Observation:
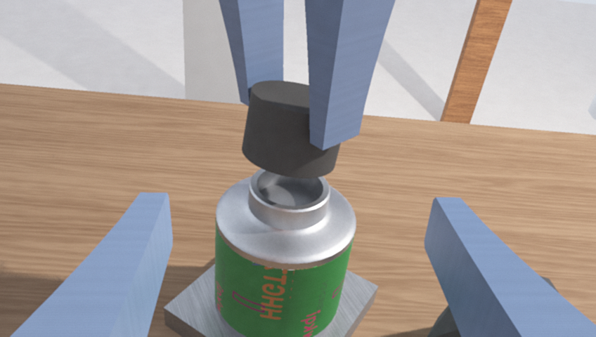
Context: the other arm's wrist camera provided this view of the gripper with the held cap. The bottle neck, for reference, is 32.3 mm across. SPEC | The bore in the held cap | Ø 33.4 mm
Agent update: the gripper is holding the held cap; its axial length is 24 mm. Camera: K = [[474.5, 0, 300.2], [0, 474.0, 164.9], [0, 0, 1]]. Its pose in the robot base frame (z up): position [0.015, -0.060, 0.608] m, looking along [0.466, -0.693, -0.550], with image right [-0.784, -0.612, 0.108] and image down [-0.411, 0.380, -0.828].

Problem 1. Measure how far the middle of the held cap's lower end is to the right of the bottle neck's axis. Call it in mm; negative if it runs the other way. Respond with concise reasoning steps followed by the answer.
Leading end at x=288, y=155, bottle neck at x=290, y=184
Gap along the axis ≈ 12.8 mm
Pushed straight on, it lands at x=285, y=182
Its miss has a component of 4.8 px to the left
Scale that way ≈ 2.52 px/mm
Offset = 4.8 / 2.52 = 1.9 mm
So: -1.9

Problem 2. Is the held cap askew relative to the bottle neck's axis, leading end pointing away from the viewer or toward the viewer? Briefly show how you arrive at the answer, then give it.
Leading end at x=288, y=155
20 mm back along its center line: x=298, y=106
If it were straight, that would be at x=293, y=109
The difference has a component of 3.7 px away from the viewer
At about 1.24 px/mm, that's 3.7 / 1.24 = 3.0 mm
Its upper end leans asin(3.0 / 20) = 9° that way, so its leading end points toward the viewer
So: toward

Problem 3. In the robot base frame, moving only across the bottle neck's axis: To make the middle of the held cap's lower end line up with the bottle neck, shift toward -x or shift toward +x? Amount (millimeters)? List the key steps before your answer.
Move to the right ≈ 1.9 mm, along [-0.81, -0.58, 0.00]
Move away from the viewer ≈ -1.0 mm, along [0.58, -0.81, 0.00]
x: 1.9 × -0.81 + -1.0 × 0.58 = -2.1 mm
So: -x, 2.1 mm

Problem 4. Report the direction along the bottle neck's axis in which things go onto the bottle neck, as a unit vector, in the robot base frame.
[0.00, 0.00, -1.00]

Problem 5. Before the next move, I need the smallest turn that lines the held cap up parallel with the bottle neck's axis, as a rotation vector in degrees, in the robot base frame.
[-10, -1, 0]

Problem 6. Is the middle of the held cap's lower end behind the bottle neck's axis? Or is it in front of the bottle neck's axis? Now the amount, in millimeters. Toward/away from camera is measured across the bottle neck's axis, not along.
behind, 1.0 mm

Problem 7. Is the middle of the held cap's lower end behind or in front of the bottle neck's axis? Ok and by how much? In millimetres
behind, 1.0 mm

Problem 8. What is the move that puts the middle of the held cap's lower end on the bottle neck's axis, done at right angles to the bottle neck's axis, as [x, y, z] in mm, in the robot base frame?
[-2.1, -0.3, 0.0]

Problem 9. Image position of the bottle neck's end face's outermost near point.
x=287, y=209

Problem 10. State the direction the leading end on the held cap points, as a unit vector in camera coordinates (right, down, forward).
[-0.20, 0.89, 0.42]

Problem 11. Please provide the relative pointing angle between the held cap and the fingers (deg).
14°

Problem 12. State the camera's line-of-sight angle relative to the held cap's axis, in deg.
66°

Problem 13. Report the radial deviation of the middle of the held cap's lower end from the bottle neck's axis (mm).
2.2 mm
